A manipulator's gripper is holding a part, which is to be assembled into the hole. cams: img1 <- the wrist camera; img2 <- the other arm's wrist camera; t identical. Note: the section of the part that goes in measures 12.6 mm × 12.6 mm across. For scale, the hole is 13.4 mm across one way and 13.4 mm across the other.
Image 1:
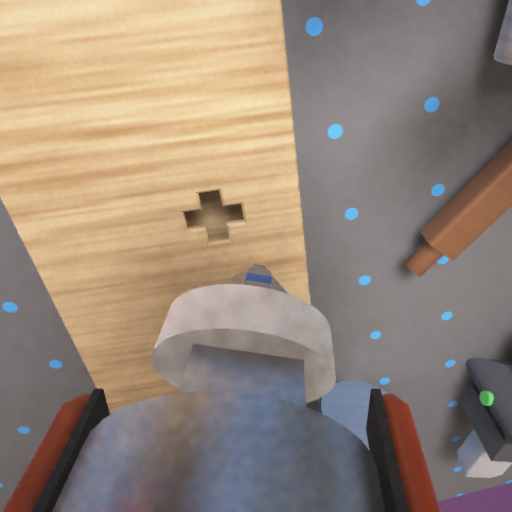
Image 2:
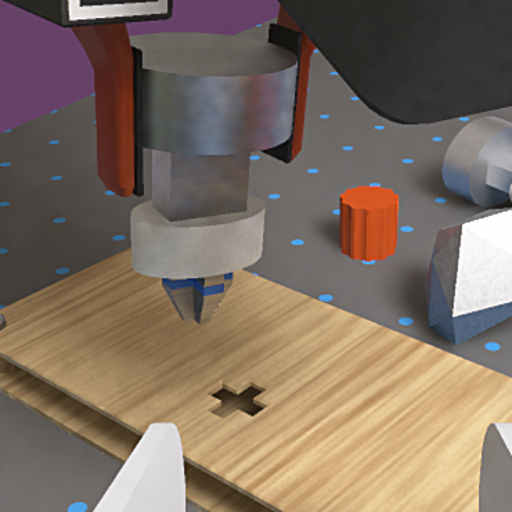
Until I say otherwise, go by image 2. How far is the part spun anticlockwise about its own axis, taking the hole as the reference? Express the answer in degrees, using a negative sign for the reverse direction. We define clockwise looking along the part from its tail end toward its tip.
-17
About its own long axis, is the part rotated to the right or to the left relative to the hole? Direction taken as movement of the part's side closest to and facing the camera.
left
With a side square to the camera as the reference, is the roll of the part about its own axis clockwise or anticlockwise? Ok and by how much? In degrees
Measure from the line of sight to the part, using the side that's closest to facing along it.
28° anticlockwise
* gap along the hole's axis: 24.0 mm
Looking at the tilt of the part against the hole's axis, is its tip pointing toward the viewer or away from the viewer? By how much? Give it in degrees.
1° toward
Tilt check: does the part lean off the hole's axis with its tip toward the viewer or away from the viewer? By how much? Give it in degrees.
1° toward
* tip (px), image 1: (256, 277)
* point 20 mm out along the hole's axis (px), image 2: (229, 316)
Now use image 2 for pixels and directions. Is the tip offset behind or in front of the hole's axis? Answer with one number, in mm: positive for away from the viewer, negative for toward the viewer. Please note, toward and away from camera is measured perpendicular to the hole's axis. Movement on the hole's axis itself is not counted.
-5.9
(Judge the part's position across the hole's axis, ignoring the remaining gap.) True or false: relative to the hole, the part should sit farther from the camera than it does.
True
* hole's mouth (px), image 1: (214, 218)
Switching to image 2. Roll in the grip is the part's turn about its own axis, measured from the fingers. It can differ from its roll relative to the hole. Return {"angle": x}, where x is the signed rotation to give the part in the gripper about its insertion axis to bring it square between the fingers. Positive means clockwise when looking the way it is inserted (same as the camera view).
{"angle": -11}
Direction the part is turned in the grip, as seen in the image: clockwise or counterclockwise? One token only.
clockwise
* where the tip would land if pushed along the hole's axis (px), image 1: (251, 212)
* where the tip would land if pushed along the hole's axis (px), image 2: (208, 416)
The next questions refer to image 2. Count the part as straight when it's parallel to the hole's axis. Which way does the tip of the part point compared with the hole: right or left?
Left
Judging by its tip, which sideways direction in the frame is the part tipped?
Left
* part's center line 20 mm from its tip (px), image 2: (199, 218)
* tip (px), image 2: (196, 316)
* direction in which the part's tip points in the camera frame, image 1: [-0.01, -0.44, 0.90]
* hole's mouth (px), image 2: (237, 397)
